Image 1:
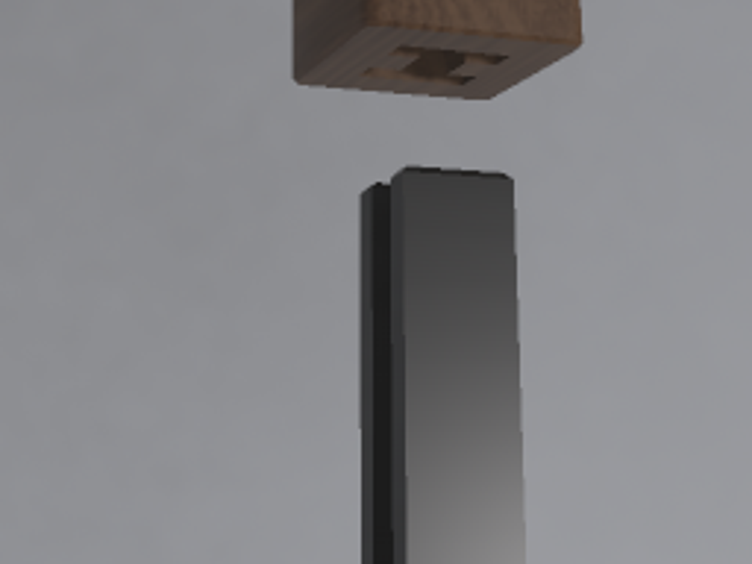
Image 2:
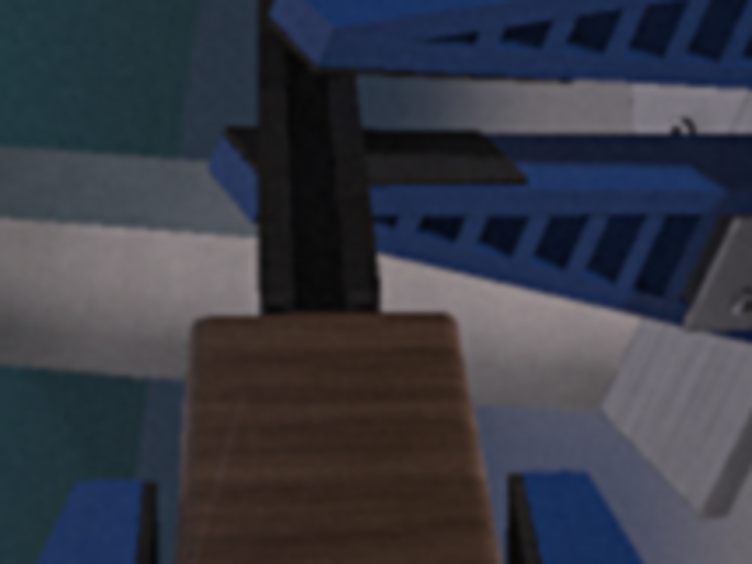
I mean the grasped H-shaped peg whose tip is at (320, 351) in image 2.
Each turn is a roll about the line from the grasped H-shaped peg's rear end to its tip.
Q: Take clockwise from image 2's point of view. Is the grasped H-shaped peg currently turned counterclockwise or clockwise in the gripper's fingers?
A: counterclockwise
